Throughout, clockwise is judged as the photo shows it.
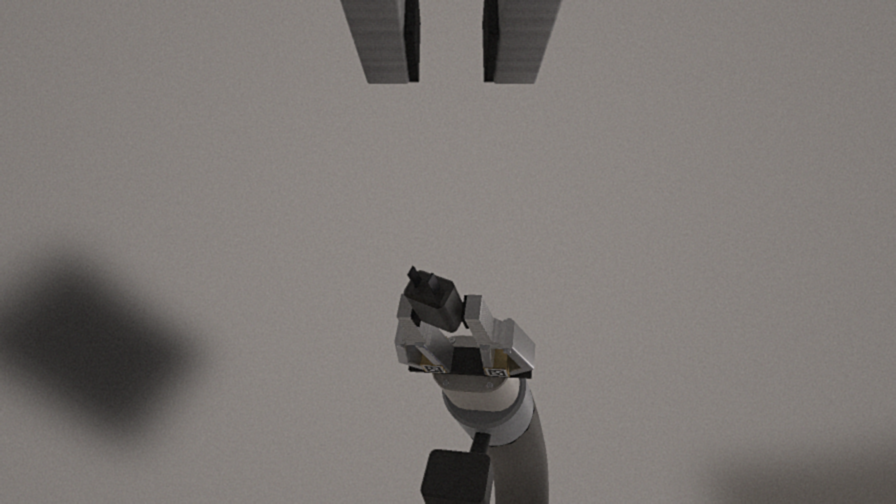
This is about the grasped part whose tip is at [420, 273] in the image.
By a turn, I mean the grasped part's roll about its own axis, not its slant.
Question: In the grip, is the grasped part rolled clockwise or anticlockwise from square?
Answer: Clockwise
